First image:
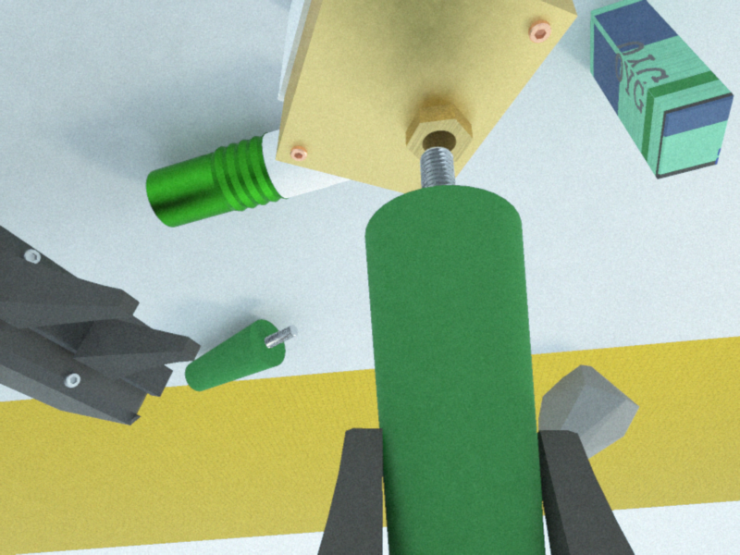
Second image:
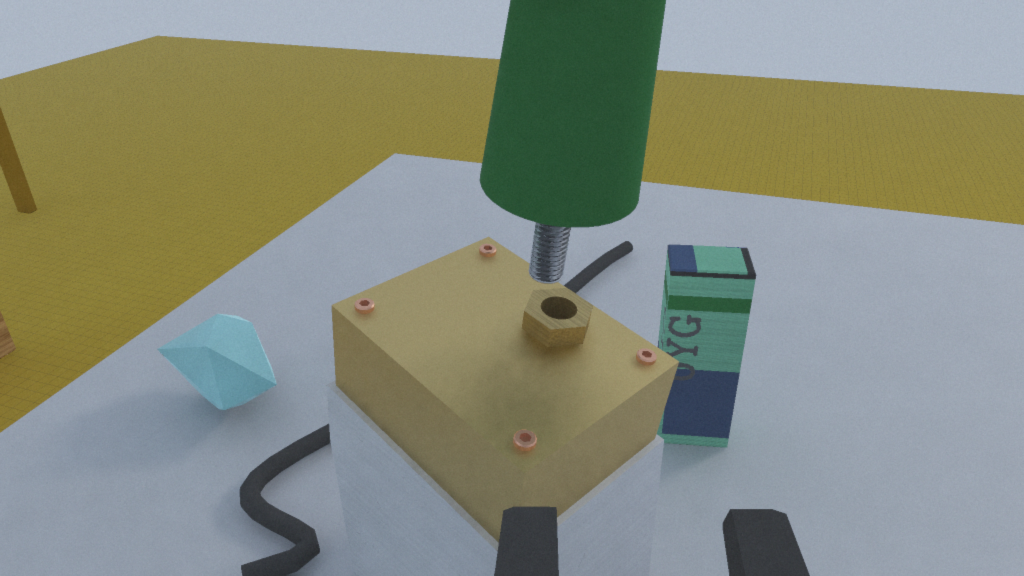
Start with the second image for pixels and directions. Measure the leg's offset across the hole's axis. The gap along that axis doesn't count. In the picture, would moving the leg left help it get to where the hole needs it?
No

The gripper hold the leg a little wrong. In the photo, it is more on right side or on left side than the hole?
Left side

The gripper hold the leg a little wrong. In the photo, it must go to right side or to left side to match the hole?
Right side
